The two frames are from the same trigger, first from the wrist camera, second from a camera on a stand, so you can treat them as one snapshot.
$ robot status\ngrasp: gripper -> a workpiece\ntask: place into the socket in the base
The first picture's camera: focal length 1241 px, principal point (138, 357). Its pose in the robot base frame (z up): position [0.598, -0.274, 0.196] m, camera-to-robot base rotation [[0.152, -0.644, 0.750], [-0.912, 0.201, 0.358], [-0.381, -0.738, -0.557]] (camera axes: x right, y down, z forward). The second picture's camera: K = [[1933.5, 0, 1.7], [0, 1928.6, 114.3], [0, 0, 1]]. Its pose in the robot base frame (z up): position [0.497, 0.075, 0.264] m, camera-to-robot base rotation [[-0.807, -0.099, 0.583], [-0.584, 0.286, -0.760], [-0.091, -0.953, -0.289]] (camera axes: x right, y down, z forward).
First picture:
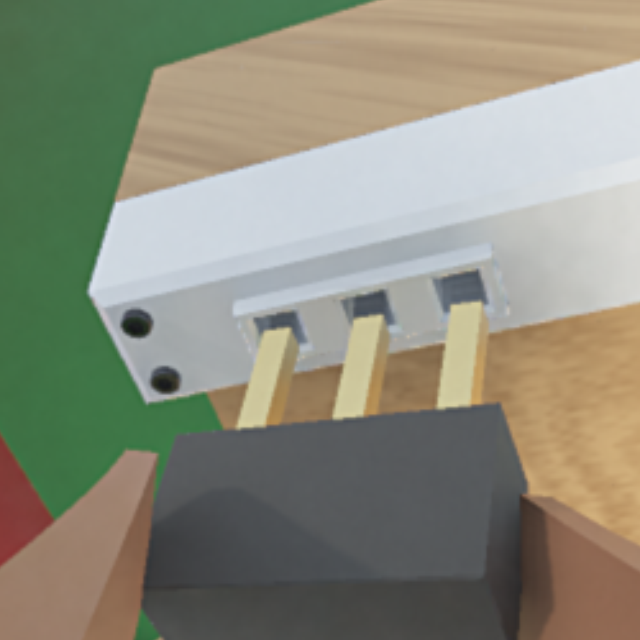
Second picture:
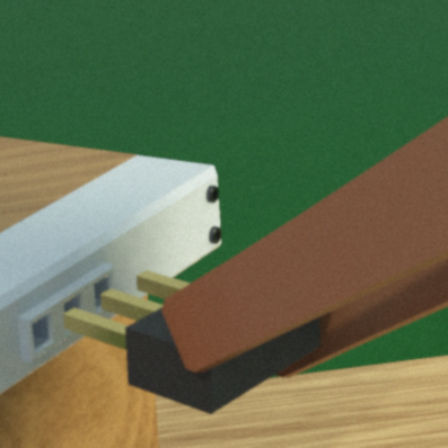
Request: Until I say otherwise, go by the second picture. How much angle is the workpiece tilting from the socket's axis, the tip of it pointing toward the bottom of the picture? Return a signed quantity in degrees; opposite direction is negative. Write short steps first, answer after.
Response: Tip at (106, 298)
30 mm back along its center line: (216, 334)
If it were straight, that would be at (227, 321)
The difference has a component of 15.1 px toward the bottom of the picture
At about 4.83 px/mm, that's 15.1 / 4.83 = 3.1 mm
Its tail end leans asin(3.1 / 30) = 6° that way, so its tip points toward the top of the picture
So: -6
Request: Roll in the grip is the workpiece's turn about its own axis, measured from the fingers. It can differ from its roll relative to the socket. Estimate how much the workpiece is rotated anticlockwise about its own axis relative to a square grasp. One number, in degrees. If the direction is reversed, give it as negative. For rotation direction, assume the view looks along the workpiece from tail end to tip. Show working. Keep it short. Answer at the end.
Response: Across its tip, its midline runs from (105, 291) to (106, 306)
Square in the fingers, that would run from (108, 290) to (104, 306)
So it's rolled about 27° anticlockwise
So: 27
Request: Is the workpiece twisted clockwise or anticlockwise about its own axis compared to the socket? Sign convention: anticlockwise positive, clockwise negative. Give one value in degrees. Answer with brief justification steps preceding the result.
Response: Across its tip, its midline runs from (105, 291) to (106, 306)
Matched to the socket, that would run from (106, 291) to (106, 306)
So it's rolled about 1° anticlockwise
So: 1
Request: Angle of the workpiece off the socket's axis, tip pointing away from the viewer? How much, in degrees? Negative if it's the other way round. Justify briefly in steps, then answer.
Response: Tip at (106, 298)
30 mm back along its center line: (216, 334)
If it were straight, that would be at (227, 321)
The difference has a component of 7.2 px toward the viewer
At about 2.3 px/mm, that's 7.2 / 2.3 = 3.1 mm
Its tail end leans asin(3.1 / 30) = 6° that way, so its tip points away from the viewer
So: 6
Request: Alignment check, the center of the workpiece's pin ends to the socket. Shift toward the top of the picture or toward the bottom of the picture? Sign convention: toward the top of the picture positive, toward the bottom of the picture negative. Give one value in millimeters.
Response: -4.2
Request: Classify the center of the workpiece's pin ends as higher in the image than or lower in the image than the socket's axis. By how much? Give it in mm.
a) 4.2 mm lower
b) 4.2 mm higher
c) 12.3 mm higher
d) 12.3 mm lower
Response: b
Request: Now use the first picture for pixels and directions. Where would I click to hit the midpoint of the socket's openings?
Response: (368, 315)
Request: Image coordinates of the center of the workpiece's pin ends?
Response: (372, 327)
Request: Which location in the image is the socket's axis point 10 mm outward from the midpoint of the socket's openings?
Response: (367, 365)
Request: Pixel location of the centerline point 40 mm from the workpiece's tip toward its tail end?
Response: (318, 596)
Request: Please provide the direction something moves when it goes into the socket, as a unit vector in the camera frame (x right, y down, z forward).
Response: [0.15, -0.64, 0.75]
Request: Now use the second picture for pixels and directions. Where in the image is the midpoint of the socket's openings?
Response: (74, 312)
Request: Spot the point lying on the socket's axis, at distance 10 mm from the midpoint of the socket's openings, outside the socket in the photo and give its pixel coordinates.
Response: (112, 319)
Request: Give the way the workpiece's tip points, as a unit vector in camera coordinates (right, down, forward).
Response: [-0.72, -0.18, 0.67]
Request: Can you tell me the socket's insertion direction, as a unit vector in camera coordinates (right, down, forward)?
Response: [-0.81, -0.10, 0.58]
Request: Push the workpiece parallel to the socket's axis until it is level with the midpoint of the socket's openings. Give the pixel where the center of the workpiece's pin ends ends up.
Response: (77, 293)
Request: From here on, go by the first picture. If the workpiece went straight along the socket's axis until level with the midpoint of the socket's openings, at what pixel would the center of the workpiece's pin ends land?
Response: (373, 289)
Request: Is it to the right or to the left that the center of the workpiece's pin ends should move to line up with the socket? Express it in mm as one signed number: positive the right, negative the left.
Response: -0.6
